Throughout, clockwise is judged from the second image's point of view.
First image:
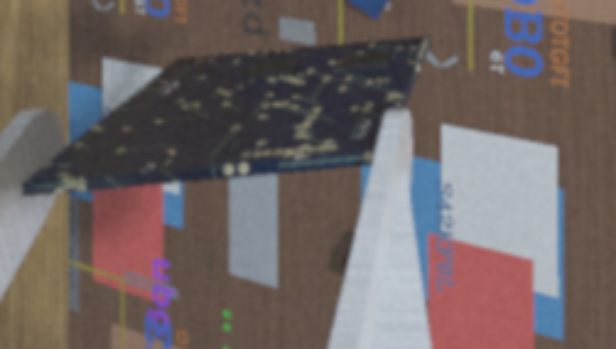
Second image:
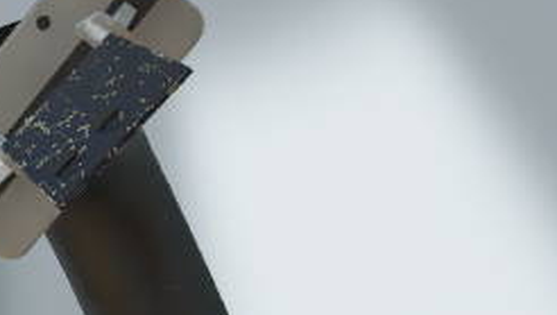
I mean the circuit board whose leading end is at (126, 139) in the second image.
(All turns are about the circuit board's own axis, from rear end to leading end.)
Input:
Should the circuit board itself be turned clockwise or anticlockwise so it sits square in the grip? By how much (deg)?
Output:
Anticlockwise, 5 deg
